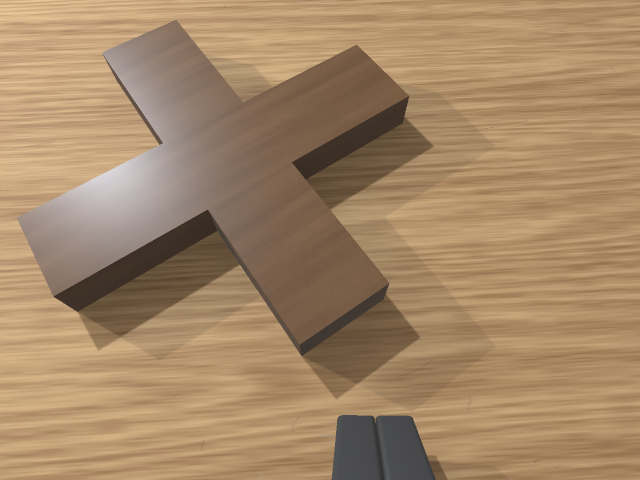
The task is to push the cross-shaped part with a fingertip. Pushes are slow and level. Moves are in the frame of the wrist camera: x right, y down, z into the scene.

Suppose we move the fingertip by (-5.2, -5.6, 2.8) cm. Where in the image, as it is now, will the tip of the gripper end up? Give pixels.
(195, 218)

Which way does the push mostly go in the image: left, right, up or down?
up

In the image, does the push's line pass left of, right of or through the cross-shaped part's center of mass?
Left of it

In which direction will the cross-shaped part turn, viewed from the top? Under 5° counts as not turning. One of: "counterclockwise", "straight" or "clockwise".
clockwise

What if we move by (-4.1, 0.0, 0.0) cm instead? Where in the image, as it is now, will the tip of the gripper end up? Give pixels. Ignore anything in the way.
(211, 436)
